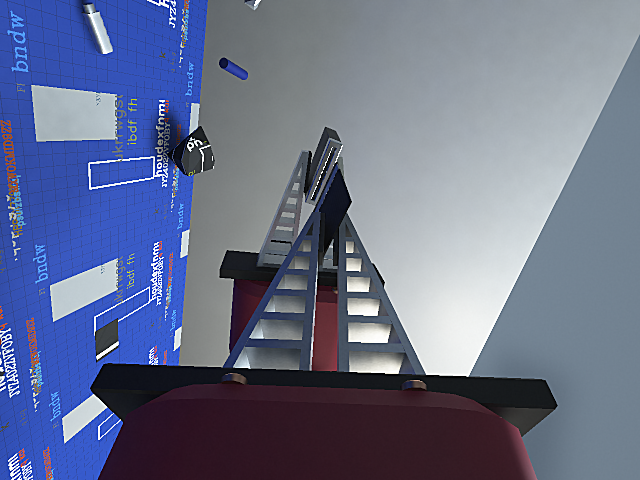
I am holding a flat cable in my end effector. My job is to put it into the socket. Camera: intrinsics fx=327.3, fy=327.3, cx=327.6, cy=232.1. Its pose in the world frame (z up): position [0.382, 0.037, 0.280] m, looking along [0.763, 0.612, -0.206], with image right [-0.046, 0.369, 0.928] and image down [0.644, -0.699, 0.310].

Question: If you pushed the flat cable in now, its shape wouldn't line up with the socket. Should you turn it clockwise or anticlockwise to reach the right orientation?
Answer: Turn it anticlockwise.
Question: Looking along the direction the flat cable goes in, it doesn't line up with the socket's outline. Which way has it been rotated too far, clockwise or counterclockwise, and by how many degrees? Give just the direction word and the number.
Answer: clockwise 1.7
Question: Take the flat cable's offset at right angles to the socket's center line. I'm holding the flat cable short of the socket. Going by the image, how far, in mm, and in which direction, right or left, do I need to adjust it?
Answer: 0.9 mm, right
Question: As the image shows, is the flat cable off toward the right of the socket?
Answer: No
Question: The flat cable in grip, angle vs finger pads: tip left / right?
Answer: left
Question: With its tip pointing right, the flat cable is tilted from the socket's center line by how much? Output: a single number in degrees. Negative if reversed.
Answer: 0.0
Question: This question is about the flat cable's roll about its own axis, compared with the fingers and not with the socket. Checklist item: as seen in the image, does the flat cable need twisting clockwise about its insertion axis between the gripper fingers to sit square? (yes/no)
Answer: No
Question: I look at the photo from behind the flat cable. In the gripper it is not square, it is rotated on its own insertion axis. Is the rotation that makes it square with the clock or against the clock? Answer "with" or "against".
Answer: against
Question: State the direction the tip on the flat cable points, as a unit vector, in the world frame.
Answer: [0.36, 0.84, -0.41]
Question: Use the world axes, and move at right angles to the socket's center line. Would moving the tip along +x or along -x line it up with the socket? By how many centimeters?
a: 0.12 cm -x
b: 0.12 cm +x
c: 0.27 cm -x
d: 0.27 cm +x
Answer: c
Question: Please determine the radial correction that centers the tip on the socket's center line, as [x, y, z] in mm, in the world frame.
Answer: [-2.7, 1.1, -0.2]
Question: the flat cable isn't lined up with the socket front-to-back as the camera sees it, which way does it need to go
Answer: forward, toward the camera
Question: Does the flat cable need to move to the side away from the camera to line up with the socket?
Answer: No
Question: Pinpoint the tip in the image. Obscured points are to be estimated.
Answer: (324, 189)
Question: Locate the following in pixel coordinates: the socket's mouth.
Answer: (323, 175)
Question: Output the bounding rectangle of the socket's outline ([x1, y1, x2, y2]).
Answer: [311, 146, 336, 201]
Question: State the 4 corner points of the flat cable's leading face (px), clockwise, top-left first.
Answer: (335, 161), (337, 162), (313, 214), (311, 214)
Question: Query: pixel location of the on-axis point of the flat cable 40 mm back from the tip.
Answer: (332, 230)
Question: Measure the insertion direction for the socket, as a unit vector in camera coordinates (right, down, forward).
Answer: [-0.08, -0.48, 0.87]
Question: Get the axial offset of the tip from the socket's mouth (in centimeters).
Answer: 1.16 cm
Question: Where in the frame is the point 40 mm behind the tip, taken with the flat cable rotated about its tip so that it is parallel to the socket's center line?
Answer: (332, 230)
